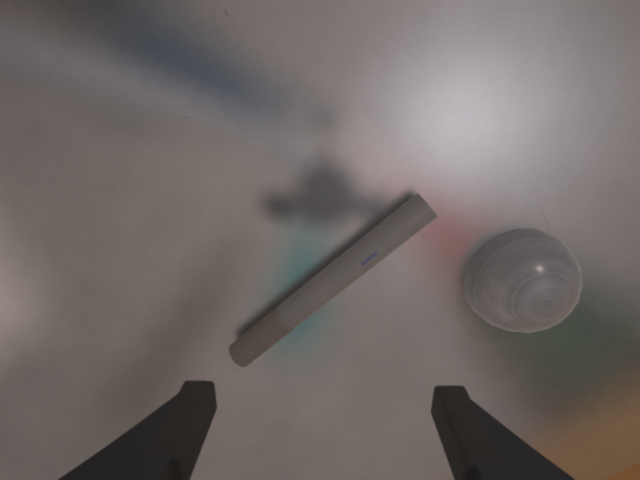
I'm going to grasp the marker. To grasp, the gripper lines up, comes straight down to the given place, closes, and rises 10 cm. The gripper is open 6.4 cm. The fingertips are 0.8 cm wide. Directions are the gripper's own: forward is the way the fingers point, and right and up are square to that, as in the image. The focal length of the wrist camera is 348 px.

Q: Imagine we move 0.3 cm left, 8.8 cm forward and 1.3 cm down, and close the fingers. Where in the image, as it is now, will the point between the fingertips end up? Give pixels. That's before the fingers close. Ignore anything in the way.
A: (318, 294)

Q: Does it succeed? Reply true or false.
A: false

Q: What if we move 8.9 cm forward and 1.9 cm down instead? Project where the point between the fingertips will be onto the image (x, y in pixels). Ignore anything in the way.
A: (324, 304)

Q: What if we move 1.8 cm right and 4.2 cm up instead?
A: (394, 269)
